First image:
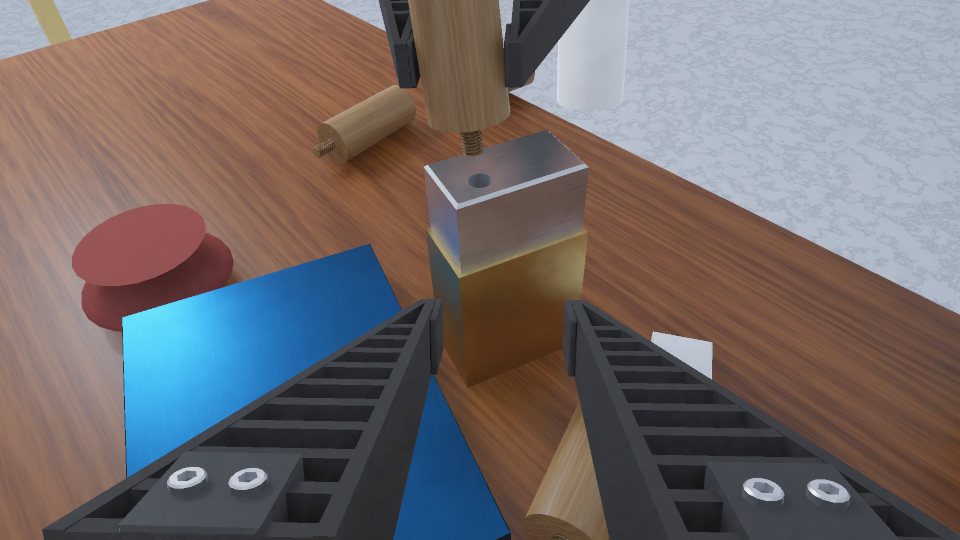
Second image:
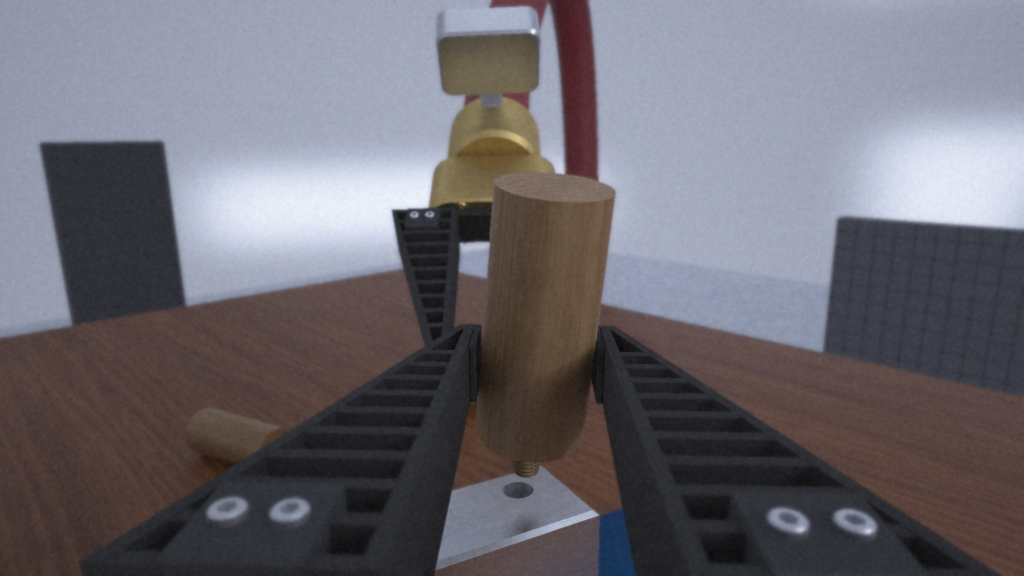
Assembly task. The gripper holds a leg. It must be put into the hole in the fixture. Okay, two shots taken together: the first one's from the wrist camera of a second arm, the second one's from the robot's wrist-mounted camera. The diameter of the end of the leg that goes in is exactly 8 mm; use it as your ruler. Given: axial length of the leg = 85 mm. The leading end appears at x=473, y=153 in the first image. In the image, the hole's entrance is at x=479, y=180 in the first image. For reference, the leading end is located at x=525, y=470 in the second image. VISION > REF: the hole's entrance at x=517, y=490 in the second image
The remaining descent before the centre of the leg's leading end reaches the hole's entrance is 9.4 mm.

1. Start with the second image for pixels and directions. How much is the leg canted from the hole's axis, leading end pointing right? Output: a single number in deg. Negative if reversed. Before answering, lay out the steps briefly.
Leading end at x=525, y=470
50 mm back along its center line: x=541, y=315
If it were straight, that would be at x=523, y=304
The difference has a component of 16.9 px right
At about 3.73 px/mm, that's 16.9 / 3.73 = 4.5 mm
Its top leans asin(4.5 / 50) = 5° that way, so its leading end points left
Final answer: -5
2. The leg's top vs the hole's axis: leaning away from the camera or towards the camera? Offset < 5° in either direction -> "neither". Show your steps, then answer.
If it were straight, the leg would be seen about 61° from end-on
It's seen about 52° from end-on
Its top leans 61 - 52 = 9° towards the camera, so its leading end points away from the camera
Final answer: Towards
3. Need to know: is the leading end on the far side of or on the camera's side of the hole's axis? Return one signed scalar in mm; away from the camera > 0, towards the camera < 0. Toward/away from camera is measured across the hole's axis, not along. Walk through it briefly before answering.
The second image: leading end at x=525, y=470, hole at x=517, y=490
The first image: leading end at x=473, y=153, hole at x=479, y=180
Let g be the gap along the axis, d the offset away from the second image's camera, and s the offset to the right in the second image
s ≈ 2.3 mm
In the second image it looks 5.6 mm out along the axis: 0.86 g + 0.51 d = 5.6
In the first image it looks 10.5 mm out along the axis: 0.82 g - 0.57 d + 0.04 s = 10.5
Solving: g = 9.4 mm, d = -4.8 mm
Final answer: -4.8
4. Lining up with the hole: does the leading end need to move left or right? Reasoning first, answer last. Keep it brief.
Leading end at x=525, y=470, hole at x=517, y=490
Gap along the axis ≈ 9.4 mm
Pushed straight in, it lands at x=525, y=498
Its miss has a component of 7.6 px right
Scale that way ≈ 3.34 px/mm
Offset = 7.6 / 3.34 = 2.3 mm
Final answer: Left
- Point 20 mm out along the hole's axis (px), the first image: x=478, y=135
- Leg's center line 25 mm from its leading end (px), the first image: x=465, y=88
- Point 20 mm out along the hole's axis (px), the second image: x=517, y=429
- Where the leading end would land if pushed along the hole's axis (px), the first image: x=474, y=173
